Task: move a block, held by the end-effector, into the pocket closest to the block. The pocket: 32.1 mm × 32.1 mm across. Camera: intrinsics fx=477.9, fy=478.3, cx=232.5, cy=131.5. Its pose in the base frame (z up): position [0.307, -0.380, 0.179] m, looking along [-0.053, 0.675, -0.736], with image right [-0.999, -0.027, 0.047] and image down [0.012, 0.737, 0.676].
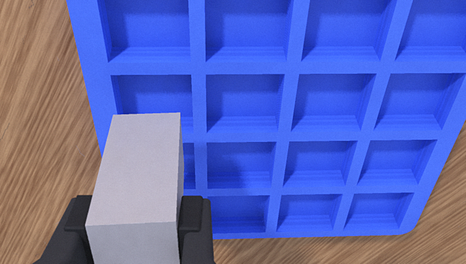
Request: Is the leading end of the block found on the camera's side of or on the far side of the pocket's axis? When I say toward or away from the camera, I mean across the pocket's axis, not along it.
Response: camera's side
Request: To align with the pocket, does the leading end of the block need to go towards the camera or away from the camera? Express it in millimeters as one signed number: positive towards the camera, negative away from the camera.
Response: -2.1
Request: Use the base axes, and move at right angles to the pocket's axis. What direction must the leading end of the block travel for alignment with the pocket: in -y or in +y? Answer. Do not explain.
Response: +y
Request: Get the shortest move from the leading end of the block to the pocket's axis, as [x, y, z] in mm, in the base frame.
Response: [0.3, 2.1, 0.0]
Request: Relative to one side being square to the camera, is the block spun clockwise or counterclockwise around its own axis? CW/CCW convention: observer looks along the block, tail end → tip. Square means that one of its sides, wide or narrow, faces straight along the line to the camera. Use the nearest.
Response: counterclockwise
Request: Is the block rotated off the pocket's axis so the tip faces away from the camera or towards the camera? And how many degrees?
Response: away, 8 deg
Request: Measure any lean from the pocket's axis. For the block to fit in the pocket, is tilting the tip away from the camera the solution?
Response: No
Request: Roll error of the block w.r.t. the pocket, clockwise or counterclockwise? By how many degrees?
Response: counterclockwise, 1 deg
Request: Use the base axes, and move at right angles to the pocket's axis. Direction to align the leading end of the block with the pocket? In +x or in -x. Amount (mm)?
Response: +x, 0.3 mm
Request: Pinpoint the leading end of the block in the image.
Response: (150, 140)
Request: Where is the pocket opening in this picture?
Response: (154, 105)
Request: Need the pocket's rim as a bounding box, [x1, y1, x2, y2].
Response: [110, 74, 193, 134]
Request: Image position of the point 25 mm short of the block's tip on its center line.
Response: (144, 183)
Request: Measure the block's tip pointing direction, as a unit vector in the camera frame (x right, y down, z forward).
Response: [-0.07, -0.57, 0.82]
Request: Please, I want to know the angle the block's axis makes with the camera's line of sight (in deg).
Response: 36 deg
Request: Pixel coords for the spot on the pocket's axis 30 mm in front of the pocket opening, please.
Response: (148, 156)
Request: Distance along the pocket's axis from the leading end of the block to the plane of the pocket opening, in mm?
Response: 23.5 mm
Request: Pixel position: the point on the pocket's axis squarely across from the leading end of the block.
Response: (149, 144)
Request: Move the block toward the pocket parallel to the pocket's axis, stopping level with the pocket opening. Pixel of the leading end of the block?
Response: (154, 102)
